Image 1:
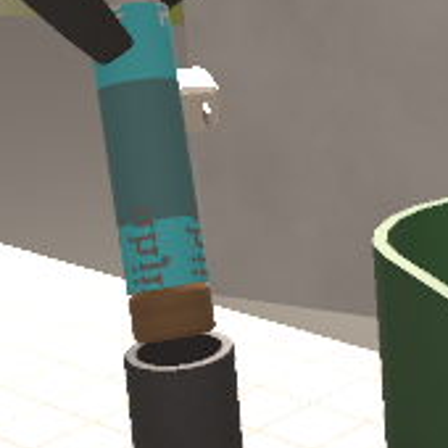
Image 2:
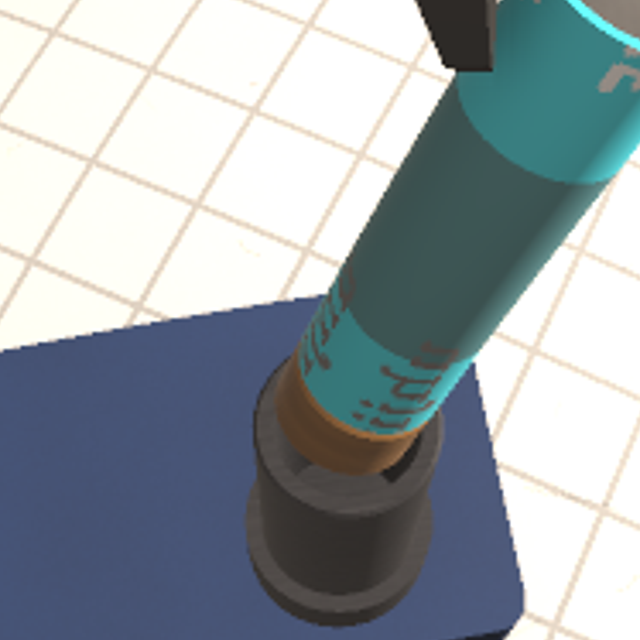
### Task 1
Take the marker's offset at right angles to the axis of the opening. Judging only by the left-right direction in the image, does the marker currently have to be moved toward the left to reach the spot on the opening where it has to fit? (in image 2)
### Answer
No

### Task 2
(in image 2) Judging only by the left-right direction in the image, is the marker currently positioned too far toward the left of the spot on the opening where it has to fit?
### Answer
Yes

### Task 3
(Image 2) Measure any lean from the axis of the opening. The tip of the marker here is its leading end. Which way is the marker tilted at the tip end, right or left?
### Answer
Left

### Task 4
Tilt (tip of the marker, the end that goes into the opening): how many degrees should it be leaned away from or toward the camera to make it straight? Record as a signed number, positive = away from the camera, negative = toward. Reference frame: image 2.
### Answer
14.0°

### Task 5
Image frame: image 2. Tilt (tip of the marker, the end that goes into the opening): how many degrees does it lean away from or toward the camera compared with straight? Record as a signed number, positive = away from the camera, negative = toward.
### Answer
-14.0°
